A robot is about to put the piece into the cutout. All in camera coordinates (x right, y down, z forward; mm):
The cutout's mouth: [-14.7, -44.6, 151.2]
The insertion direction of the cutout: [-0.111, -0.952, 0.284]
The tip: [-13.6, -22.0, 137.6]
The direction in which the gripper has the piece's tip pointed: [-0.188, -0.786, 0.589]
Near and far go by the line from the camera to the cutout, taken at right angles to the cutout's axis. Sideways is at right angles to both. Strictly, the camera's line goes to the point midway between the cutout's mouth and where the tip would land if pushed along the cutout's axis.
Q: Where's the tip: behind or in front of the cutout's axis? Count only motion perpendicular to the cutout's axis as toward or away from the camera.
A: In front
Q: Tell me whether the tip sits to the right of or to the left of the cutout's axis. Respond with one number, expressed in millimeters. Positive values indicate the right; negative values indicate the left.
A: -2.0
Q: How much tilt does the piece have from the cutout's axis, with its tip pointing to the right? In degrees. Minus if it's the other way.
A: -4
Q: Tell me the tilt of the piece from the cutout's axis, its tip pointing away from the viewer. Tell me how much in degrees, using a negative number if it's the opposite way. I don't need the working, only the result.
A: 20
